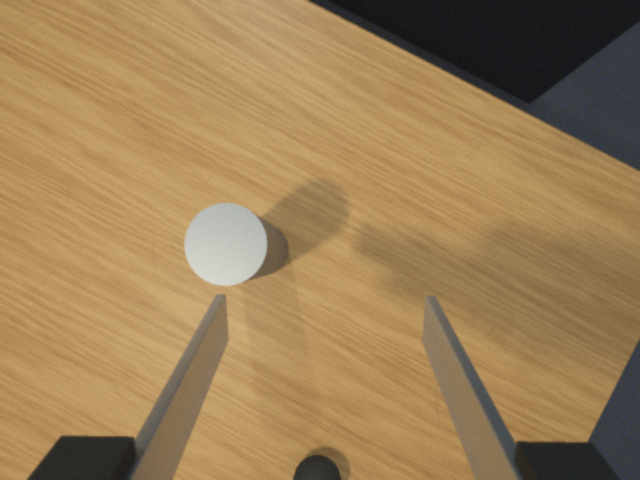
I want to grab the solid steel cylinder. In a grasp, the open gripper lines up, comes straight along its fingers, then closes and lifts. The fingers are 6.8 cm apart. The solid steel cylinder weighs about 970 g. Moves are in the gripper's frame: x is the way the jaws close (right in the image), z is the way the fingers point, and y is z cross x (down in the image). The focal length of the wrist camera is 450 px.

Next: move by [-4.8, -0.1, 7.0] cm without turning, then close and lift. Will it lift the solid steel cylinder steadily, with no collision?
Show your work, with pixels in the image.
Open fingertips: [160, 250] and [297, 251]
Their height above the table: 9.4 cm
Way in: clear.
The fingers overlap it by 2.7 cm from their tips.
Width at the pads: 3.7 cm
Once gripped, the pads press on it head-on.
Weight: about 970 g
Center of mass: [248, 247]
The pads can hold that.
Answer: Yes

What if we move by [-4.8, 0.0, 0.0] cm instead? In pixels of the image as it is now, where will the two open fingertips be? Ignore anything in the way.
[89, 317] and [284, 318]

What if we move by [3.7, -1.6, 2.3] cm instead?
[333, 253] and [511, 255]

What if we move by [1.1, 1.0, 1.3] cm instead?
[264, 327] and [443, 328]

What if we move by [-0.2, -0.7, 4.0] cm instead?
[242, 259] and [401, 260]

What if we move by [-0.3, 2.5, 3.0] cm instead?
[239, 338] and [398, 339]

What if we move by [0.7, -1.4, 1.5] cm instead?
[253, 265] and [438, 266]

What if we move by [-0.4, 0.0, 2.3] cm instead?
[230, 290] and [402, 292]

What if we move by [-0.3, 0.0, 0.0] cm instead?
[220, 317] and [416, 319]
